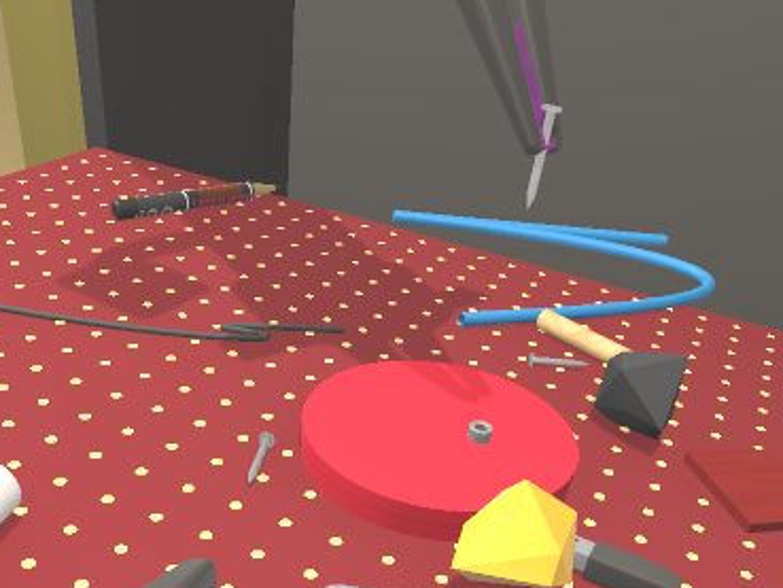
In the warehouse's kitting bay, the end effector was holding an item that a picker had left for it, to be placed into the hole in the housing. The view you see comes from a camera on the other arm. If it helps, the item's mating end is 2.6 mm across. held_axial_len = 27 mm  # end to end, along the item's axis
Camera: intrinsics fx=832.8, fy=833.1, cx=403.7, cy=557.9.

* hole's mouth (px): (481, 426)
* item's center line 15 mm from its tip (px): (540, 154)
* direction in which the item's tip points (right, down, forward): [-0.16, 0.79, 0.60]
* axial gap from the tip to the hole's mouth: 75 mm
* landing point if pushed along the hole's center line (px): (480, 425)
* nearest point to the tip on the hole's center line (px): (529, 209)
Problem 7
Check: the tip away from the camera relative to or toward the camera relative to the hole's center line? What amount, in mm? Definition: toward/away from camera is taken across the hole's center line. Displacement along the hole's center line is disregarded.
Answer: 1 mm away
